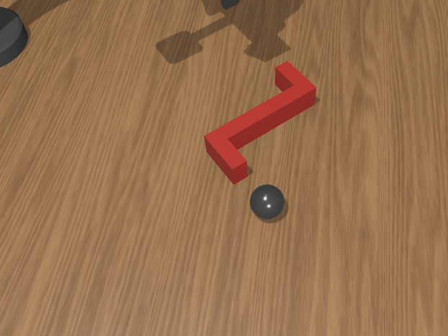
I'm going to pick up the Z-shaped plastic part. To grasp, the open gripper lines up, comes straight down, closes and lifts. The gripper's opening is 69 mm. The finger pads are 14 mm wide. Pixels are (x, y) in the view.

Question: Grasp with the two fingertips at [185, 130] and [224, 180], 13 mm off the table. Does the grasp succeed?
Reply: No
